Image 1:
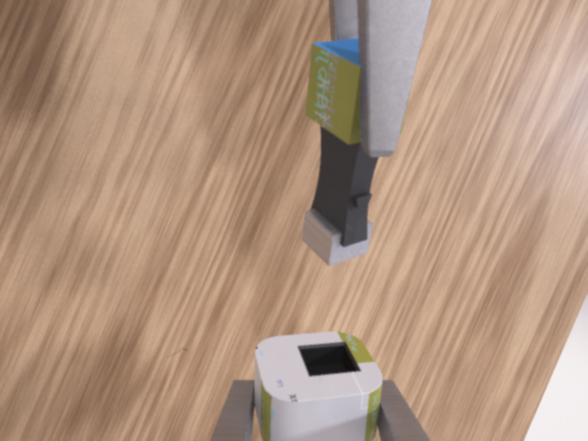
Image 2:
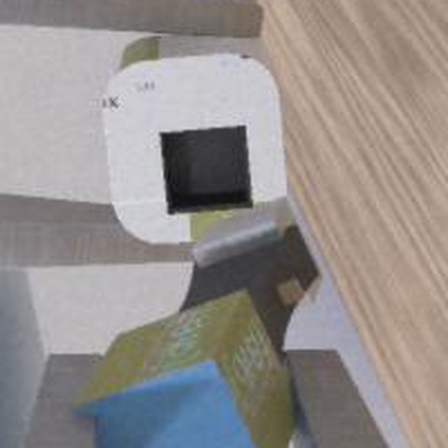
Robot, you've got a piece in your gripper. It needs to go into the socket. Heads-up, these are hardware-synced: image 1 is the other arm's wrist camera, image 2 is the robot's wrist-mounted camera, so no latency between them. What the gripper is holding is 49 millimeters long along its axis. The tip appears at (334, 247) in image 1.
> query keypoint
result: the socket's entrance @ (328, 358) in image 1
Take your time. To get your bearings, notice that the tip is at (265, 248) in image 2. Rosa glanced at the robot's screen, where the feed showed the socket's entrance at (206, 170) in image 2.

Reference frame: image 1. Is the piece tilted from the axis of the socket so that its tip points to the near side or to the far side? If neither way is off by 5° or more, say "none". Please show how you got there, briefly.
If it were straight, the piece would be seen about 67° from end-on
It's seen about 54° from end-on
Its tail end leans 67 - 54 = 13° to the near side, so its tip points to the far side
So: far side
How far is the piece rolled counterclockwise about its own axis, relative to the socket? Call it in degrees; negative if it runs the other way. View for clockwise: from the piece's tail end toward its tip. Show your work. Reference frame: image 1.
Across its tip, its midline runs from (315, 253) to (351, 242)
Matched to the socket, that would run from (312, 249) to (355, 246)
So it's rolled about 21° counterclockwise
So: +21
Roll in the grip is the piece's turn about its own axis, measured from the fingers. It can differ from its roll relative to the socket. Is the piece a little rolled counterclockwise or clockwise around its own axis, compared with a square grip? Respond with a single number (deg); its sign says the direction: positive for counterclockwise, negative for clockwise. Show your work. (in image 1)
Across its tip, its midline runs from (315, 253) to (351, 242)
Square in the fingers, that would run from (312, 247) to (355, 247)
So it's rolled about 26° counterclockwise
So: +26
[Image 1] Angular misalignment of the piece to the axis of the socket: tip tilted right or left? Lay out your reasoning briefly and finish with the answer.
Tip at (334, 247)
30 mm back along its center line: (350, 137)
If it were straight, that would be at (342, 127)
The difference has a component of 8.9 px right
At about 4.48 px/mm, that's 8.9 / 4.48 = 2.0 mm
Its tail end leans asin(2.0 / 30) = 4° that way, so its tip points left
So: left
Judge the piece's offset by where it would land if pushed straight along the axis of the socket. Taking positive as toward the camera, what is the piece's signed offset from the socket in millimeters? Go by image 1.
-7.8 mm
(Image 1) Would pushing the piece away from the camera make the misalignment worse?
Yes
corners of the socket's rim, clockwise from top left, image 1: (300, 347), (343, 343), (358, 369), (311, 374)
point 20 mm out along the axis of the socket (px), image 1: (333, 287)
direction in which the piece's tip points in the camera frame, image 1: [-0.07, 0.83, 0.55]
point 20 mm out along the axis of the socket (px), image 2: (207, 218)
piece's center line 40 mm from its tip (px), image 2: (192, 402)
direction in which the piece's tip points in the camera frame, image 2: [0.26, -0.17, 0.95]
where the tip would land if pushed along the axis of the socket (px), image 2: (256, 178)
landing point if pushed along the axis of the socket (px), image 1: (327, 341)
